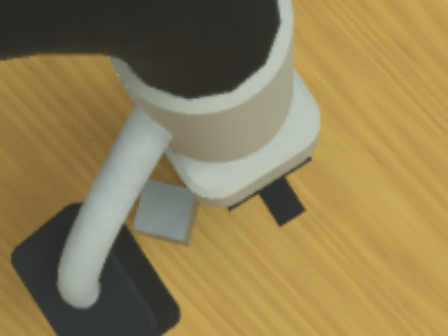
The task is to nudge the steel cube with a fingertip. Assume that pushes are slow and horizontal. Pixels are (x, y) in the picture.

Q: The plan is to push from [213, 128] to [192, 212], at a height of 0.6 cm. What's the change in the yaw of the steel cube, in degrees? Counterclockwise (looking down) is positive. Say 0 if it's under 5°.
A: -40
